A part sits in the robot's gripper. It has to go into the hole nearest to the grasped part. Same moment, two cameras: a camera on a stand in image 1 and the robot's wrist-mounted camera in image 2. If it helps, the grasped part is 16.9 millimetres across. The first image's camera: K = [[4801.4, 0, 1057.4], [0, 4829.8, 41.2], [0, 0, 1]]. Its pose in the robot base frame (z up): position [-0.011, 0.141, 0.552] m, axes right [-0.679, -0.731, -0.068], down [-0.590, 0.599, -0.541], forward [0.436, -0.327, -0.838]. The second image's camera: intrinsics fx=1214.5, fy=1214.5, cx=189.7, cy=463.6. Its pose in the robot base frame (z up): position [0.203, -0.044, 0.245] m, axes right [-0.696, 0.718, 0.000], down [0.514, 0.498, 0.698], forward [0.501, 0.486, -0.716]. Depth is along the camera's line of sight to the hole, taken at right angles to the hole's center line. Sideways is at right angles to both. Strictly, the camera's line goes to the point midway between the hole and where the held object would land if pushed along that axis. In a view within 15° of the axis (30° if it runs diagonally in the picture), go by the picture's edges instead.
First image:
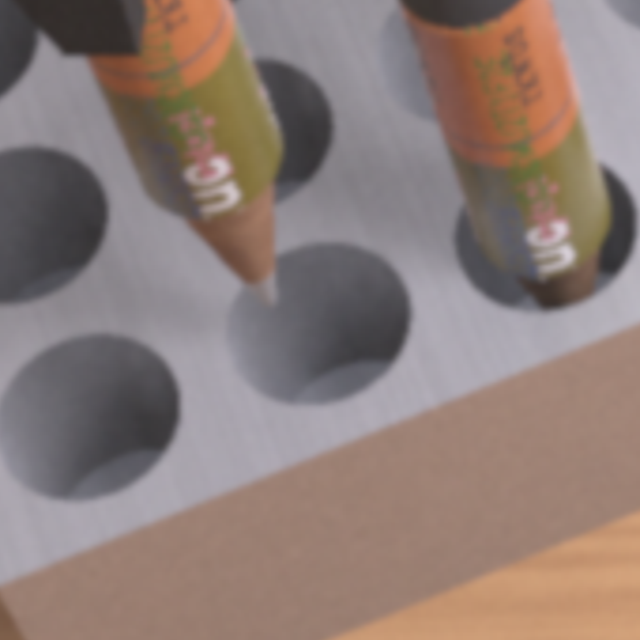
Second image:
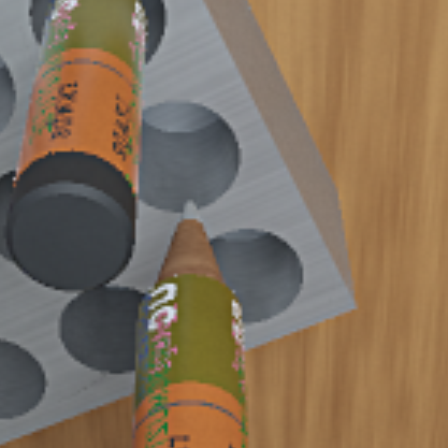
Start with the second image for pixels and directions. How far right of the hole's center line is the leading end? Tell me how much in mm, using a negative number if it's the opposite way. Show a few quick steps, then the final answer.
Leading end at x=190, y=205, hole at x=177, y=158
Gap along the axis ≈ 9.5 mm
Pushed straight in, it lands at x=190, y=177
Its miss has a component of 12.4 px right
Scale that way ≈ 5.37 px/mm
Offset = 12.4 / 5.37 = 2.3 mm
Answer: 2.3

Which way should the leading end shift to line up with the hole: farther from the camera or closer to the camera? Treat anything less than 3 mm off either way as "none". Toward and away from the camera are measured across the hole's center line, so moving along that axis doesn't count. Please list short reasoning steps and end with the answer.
The second image: leading end at x=190, y=205, hole at x=177, y=158
The first image: leading end at x=268, y=300, hole at x=319, y=323
Let g be the gap along the axis, d the offset away from the second image's camera, and s the offset to the right in the second image
s ≈ 2.3 mm
In the second image it looks 8.2 mm out along the axis: 0.5 g + 0.86 d - 0.01 s = 8.2
In the first image it looks -4.5 mm across the axis (right is positive): -0.89 d - 0.45 s = -4.5
Solving: g = 9.7 mm, d = 3.9 mm
Answer: closer

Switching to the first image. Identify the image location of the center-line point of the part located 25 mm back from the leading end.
x=224, y=193

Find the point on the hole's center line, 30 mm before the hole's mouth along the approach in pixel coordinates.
x=268, y=197

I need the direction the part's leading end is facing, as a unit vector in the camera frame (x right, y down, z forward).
[0.07, 0.54, 0.84]

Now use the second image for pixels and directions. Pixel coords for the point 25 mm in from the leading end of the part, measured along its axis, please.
x=190, y=286

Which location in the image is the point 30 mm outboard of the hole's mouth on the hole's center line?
x=176, y=251

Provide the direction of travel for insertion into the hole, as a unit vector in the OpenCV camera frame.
[0.00, -0.70, 0.72]

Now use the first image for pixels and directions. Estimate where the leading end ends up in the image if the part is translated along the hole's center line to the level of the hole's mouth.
x=284, y=338
